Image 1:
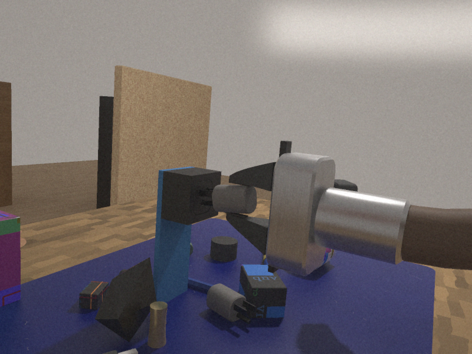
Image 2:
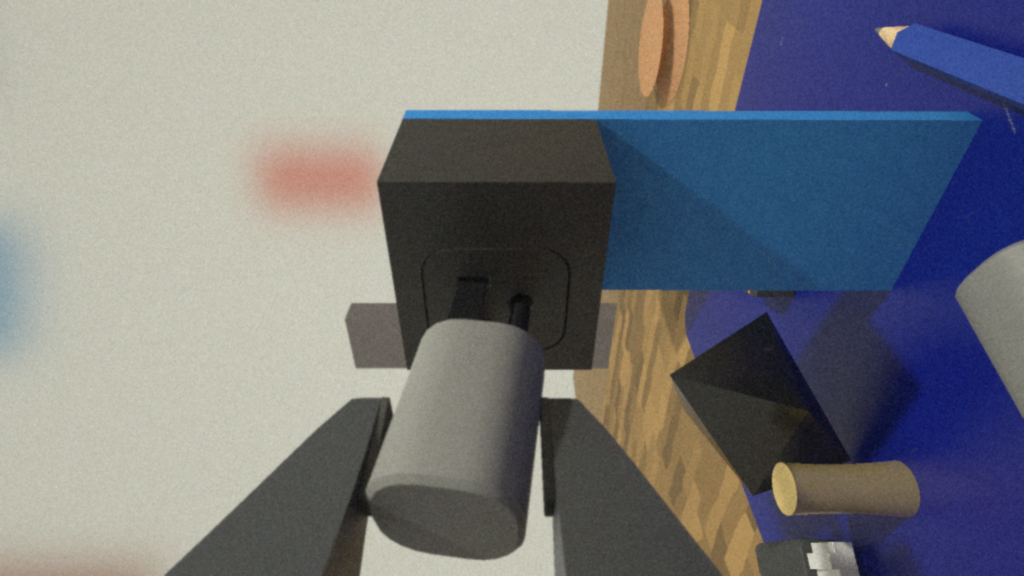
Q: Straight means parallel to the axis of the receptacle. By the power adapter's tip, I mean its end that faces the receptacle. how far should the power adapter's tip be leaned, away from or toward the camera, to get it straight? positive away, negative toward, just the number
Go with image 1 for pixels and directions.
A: -4°
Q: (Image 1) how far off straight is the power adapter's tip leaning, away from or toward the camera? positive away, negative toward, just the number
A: +4°
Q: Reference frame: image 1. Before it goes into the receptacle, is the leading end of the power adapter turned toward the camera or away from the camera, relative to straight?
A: away
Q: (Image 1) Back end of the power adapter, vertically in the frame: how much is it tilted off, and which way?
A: 7°, up
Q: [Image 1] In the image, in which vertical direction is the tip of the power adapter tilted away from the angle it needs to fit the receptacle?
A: Down
